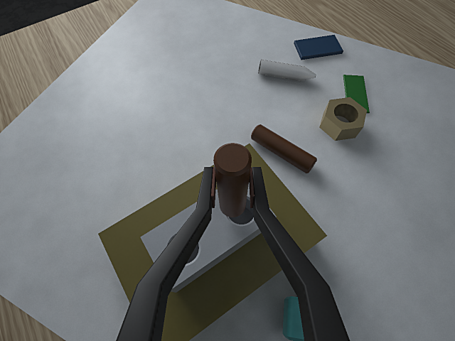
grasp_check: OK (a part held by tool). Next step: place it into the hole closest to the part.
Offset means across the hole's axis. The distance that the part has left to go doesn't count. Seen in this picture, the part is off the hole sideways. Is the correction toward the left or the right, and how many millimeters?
Toward the right, 6 mm
